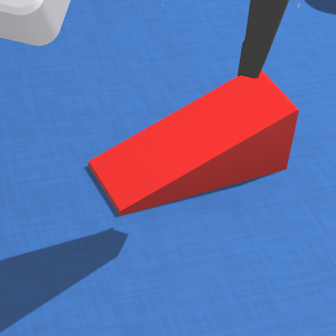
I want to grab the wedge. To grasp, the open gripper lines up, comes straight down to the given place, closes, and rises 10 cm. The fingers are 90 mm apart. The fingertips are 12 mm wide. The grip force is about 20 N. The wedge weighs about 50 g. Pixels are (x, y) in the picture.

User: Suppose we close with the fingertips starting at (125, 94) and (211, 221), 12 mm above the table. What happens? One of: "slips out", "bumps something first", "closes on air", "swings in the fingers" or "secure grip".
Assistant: secure grip
